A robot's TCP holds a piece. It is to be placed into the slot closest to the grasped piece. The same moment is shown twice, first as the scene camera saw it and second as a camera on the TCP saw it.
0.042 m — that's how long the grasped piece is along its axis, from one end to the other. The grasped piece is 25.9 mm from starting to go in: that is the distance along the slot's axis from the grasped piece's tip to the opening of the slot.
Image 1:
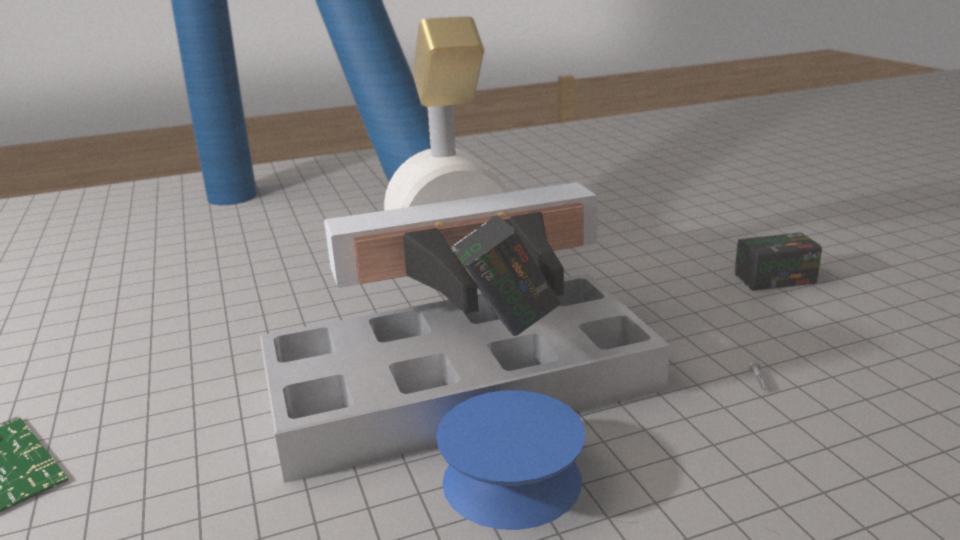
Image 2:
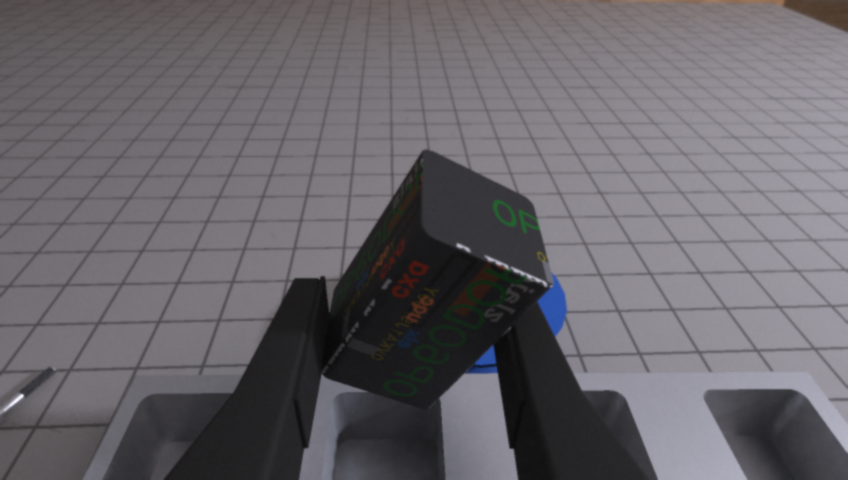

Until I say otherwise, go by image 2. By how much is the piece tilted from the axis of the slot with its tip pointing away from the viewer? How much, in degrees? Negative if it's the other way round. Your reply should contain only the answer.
6
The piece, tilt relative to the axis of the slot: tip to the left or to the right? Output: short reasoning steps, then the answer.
Tip at (381, 344)
30 mm back along its center line: (449, 257)
If it were straight, that would be at (376, 236)
The difference has a component of 72.0 px to the right
At about 5.21 px/mm, that's 72.0 / 5.21 = 13.8 mm
Its top leans asin(13.8 / 30) = 27° that way, so its tip points to the left
Answer: left
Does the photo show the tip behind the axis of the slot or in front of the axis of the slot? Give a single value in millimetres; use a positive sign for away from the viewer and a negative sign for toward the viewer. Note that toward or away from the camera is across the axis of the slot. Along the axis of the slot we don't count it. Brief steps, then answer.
Image 2: tip at (381, 344), slot at (385, 439)
Image 1: tip at (528, 309), slot at (522, 351)
Let g be the gap along the axis, d the offset away from image 2's camera, and s the offset to the right in image 2
s ≈ -0.1 mm
In image 2 it looks 20.0 mm out along the axis: 0.54 g + 0.84 d = 20.0
In image 1 it looks 19.0 mm out along the axis: 0.86 g - 0.46 d - 0.21 s = 19.0
Solving: g = 25.9 mm, d = 7.2 mm
Answer: 7.2
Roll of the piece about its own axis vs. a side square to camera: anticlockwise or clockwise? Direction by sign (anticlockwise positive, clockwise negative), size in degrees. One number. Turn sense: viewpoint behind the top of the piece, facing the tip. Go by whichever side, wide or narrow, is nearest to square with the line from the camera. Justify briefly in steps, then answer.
Across its tip, its midline runs from (326, 325) to (431, 362)
Square to the camera, that would run from (336, 308) to (426, 381)
So it's rolled about 26° anticlockwise
Answer: 26
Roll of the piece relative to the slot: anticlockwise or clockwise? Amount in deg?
clockwise, 1°
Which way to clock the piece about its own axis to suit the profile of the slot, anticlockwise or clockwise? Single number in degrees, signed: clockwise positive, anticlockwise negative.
-1
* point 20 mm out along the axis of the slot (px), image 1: (521, 314)
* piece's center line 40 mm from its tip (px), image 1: (484, 243)
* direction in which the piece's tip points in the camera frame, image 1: [0.50, 0.75, 0.44]
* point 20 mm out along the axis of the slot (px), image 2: (383, 387)
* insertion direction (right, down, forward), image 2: [-0.02, 0.80, 0.59]
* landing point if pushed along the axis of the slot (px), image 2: (383, 414)
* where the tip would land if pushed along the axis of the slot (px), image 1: (529, 358)
